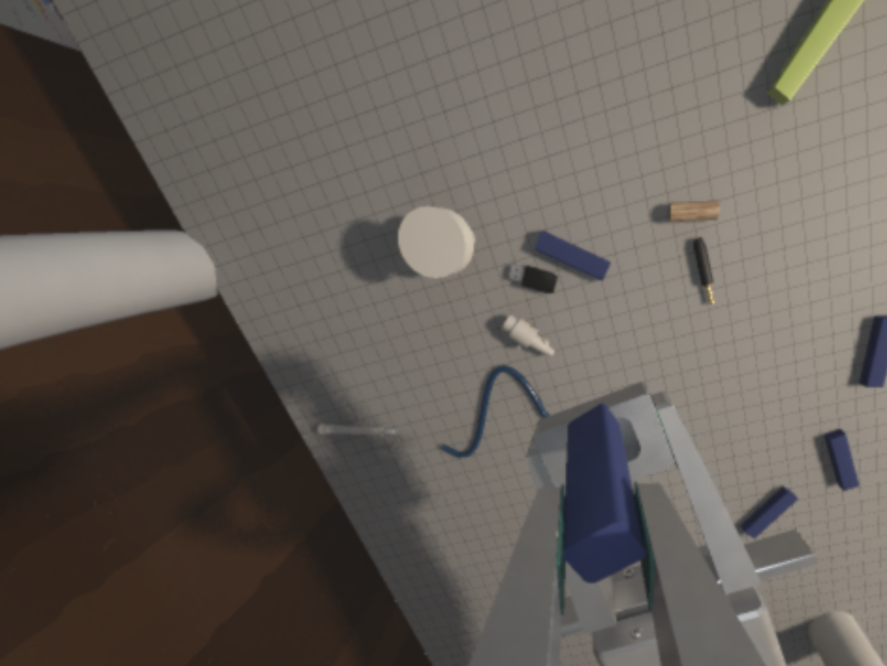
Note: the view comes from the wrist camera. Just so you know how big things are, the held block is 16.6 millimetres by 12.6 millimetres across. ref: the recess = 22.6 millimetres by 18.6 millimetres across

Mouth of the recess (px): (607, 445)
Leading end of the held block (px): (593, 426)
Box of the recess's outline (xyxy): [574, 417, 640, 471]
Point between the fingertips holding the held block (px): (599, 506)
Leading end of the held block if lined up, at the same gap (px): (607, 447)

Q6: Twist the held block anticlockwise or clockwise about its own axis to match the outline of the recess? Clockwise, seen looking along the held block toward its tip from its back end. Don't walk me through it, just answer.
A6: Clockwise

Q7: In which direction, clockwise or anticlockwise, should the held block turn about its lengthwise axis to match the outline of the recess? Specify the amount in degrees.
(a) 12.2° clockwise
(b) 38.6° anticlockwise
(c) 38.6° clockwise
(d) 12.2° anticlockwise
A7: a

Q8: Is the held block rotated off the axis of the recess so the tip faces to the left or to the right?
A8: Left

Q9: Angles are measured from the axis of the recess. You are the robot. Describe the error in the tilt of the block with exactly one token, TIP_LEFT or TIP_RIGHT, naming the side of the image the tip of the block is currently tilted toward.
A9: TIP_LEFT

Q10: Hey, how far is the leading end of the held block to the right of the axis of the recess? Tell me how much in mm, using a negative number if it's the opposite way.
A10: -4.8

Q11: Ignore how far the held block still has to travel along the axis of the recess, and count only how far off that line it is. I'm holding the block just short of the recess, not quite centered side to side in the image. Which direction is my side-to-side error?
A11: Leftward.

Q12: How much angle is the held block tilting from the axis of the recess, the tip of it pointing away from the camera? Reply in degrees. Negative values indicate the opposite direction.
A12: -5.6

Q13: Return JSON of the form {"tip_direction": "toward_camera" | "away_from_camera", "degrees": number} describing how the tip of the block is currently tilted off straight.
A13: {"tip_direction": "toward_camera", "degrees": 5.6}

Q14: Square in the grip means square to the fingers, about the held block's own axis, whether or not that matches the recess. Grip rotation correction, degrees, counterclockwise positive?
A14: -31.5°

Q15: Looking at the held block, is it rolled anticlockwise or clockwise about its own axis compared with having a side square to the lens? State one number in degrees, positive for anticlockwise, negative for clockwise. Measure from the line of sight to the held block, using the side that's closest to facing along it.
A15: +29.5

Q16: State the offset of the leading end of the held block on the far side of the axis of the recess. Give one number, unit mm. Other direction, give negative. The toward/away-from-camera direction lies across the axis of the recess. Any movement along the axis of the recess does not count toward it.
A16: -8.5

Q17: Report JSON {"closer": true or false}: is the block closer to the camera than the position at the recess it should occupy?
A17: {"closer": true}
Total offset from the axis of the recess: 9.8 mm
